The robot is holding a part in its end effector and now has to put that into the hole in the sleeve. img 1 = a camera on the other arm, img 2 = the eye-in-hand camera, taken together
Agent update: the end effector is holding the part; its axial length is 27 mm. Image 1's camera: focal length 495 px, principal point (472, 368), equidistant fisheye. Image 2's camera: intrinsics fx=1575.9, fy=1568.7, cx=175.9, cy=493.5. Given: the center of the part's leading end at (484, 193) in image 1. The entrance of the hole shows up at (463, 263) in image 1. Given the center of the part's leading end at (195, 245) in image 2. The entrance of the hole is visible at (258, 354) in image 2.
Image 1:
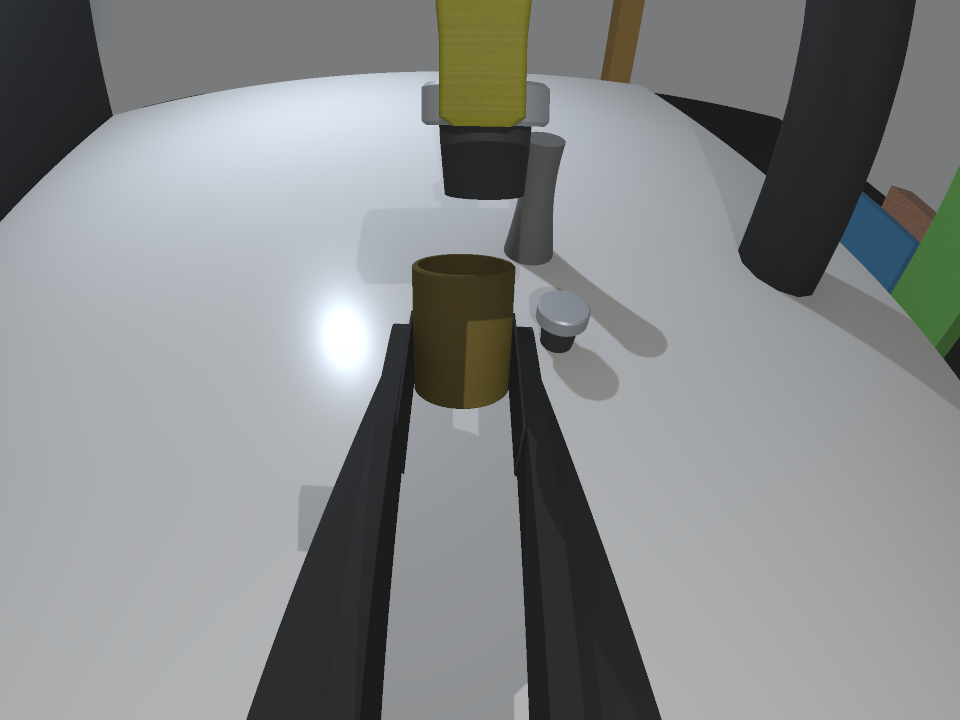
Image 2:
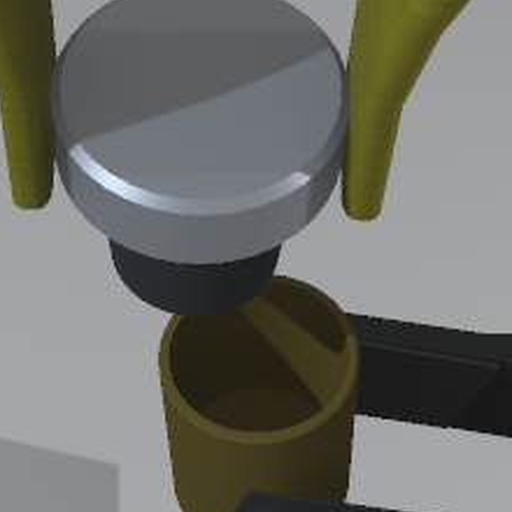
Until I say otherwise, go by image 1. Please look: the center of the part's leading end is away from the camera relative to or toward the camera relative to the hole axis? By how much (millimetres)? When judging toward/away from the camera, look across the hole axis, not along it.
away, 6.9 mm
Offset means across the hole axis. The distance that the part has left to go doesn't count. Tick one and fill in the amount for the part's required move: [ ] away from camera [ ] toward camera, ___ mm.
Toward camera, 6.9 mm
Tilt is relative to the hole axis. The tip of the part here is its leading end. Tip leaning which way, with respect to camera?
Away from the camera.
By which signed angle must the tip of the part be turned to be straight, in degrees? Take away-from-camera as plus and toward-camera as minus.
-4°
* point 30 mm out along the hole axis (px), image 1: (466, 134)
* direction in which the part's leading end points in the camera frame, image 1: [-0.01, 0.88, 0.48]
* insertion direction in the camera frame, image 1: [-0.02, 0.91, 0.42]
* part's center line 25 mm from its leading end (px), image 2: (200, 97)
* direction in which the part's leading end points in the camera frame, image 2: [-0.01, 0.44, 0.90]
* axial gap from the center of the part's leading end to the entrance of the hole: 16.0 mm
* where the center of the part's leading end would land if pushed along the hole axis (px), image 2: (201, 323)
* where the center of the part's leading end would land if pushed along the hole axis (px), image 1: (482, 258)
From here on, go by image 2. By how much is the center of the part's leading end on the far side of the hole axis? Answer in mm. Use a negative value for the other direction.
+4.9
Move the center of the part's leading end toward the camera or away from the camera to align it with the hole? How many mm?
toward, 4.9 mm
